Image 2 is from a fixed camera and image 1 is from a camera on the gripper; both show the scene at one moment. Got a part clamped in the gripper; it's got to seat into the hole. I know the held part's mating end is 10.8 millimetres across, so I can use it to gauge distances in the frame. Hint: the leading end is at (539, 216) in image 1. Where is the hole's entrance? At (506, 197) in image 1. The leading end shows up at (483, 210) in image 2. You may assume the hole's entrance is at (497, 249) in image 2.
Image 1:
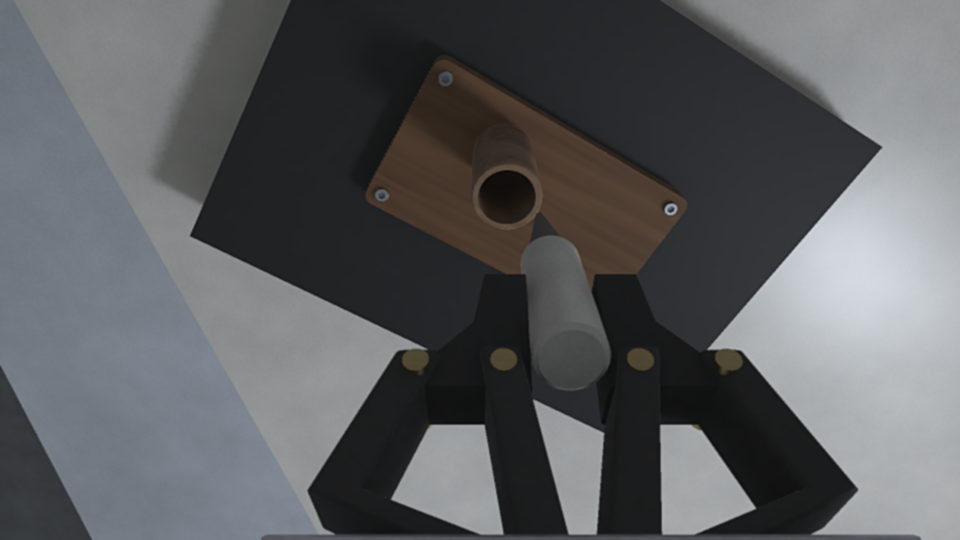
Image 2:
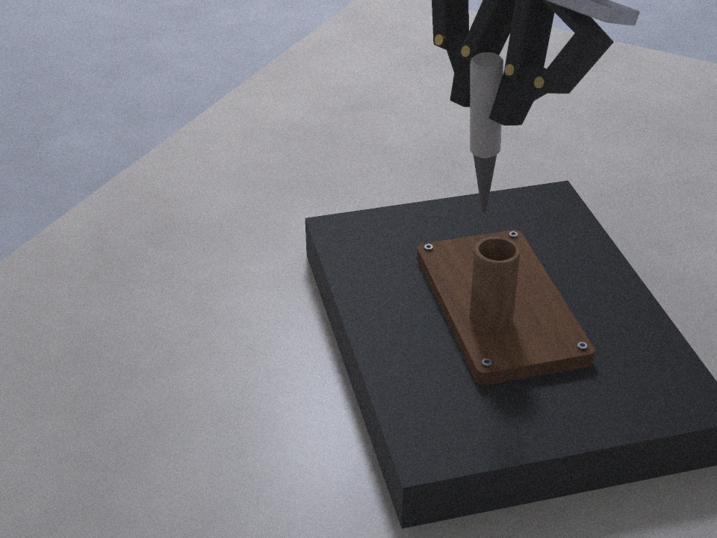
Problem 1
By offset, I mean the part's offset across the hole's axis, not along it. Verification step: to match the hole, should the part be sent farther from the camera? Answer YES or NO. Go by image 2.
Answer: NO
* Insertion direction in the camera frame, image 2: [0.01, 0.79, 0.61]
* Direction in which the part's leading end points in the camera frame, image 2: [0.06, 0.75, 0.65]
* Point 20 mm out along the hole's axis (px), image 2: (500, 213)
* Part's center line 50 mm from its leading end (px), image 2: (485, 117)
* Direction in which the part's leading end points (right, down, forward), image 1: [0.01, -0.38, 0.92]
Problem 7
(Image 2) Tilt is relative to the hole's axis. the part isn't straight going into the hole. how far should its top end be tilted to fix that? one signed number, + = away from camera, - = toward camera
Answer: +4°
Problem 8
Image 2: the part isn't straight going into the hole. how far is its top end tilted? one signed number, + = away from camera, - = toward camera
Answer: -4°
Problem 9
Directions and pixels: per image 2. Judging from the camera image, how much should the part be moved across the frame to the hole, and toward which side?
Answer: 7.5 mm toward the right
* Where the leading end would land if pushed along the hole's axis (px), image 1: (534, 191)
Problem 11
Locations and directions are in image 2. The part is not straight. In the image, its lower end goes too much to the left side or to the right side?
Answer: right
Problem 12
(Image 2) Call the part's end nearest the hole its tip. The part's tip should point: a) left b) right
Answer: a
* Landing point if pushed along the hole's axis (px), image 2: (481, 243)
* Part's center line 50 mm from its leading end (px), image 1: (556, 292)
